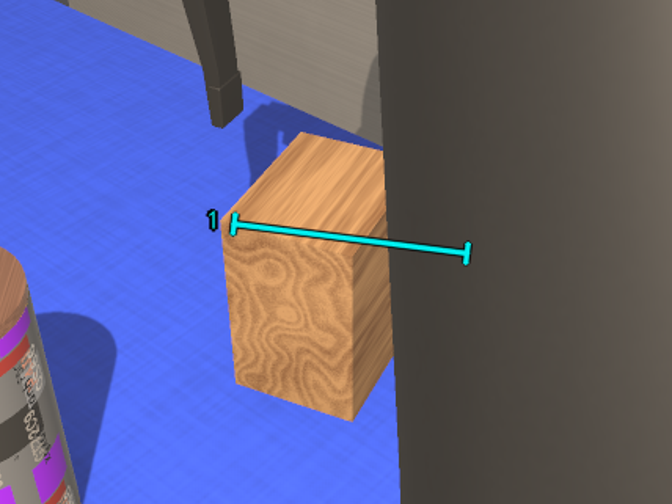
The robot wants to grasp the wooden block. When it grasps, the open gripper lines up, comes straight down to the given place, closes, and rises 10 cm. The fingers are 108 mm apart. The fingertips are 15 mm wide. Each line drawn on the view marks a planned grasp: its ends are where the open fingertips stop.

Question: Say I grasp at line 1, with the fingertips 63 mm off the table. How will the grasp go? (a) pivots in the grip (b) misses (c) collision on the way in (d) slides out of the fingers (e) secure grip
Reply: e
